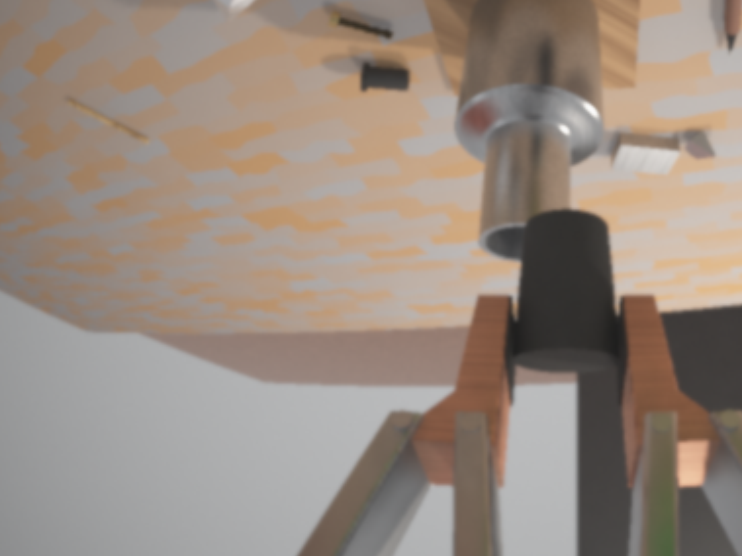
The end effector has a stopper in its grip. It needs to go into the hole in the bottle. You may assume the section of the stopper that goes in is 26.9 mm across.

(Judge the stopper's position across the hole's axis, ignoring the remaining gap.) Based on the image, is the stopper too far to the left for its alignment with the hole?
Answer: No

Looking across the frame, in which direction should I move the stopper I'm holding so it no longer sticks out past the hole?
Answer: To the left.

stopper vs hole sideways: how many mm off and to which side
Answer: 13 mm, right

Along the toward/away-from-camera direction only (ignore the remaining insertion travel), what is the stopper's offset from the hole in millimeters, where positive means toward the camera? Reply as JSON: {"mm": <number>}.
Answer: {"mm": 26}

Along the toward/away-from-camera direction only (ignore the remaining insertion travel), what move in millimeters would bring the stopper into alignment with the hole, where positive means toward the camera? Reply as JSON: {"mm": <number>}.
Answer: {"mm": -26}

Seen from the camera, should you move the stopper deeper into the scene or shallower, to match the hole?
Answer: Deeper
